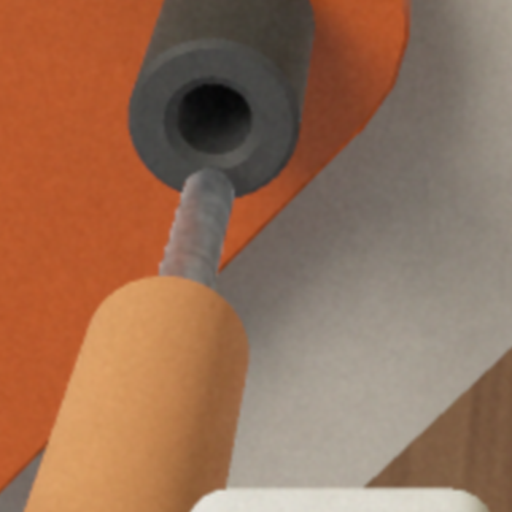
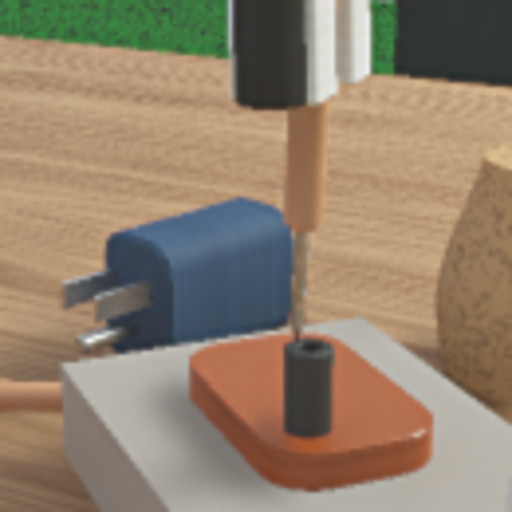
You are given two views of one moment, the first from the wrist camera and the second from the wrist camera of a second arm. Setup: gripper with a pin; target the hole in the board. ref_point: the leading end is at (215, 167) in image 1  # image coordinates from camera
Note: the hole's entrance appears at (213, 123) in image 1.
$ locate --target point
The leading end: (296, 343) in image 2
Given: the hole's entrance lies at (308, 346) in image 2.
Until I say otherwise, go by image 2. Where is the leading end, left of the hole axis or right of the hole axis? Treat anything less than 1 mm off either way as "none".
Left

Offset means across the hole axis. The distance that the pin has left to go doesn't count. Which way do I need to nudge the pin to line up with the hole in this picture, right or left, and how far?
Right, 2.3 mm

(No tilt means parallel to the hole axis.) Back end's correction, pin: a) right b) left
b

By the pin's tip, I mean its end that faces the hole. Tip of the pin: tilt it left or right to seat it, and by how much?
Right by 2.2°

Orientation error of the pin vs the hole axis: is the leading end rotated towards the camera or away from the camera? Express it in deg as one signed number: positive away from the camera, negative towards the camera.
0.8

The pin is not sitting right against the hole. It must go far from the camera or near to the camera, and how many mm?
Near to the camera, by 0.8 mm.
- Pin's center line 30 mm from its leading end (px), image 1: (148, 422)
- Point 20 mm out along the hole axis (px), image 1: (172, 287)
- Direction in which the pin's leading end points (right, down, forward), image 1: [0.00, -0.31, 0.95]
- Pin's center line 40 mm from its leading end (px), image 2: (307, 127)
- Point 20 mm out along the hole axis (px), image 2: (310, 240)
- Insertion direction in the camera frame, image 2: [0.00, 0.95, 0.30]
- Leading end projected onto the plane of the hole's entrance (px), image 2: (296, 344)
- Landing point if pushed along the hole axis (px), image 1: (215, 166)
